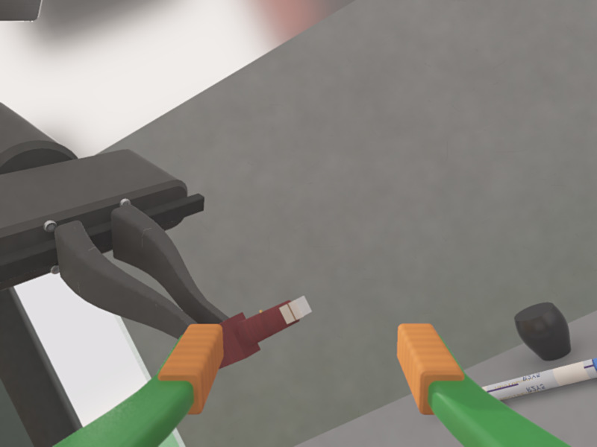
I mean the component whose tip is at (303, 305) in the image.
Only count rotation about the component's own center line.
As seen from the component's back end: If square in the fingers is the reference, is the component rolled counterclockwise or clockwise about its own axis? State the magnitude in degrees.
counterclockwise, 4°

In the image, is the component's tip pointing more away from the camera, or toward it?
toward
